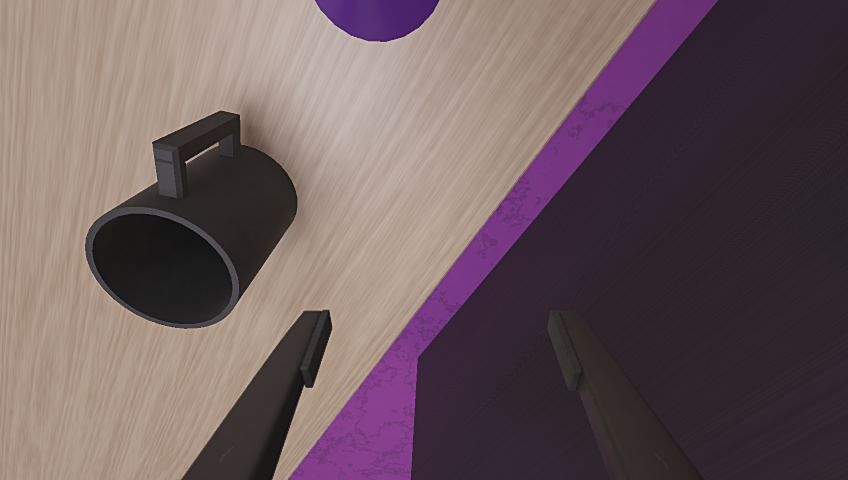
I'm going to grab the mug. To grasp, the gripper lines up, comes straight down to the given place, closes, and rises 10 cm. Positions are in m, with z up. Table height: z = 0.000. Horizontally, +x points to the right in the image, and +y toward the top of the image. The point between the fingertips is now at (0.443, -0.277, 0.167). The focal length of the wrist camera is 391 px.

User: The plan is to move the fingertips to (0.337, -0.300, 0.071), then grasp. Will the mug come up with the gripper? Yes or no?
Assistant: Yes

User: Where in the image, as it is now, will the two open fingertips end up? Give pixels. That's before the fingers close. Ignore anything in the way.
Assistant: (195, 232) and (317, 232)

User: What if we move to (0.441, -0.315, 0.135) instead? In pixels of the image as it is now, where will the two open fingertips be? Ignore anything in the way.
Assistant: (353, 333) and (513, 333)

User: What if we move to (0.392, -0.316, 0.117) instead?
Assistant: (263, 307) and (408, 307)

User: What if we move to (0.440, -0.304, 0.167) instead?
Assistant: (332, 372) and (529, 373)

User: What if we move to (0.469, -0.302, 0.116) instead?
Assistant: (417, 286) and (569, 286)
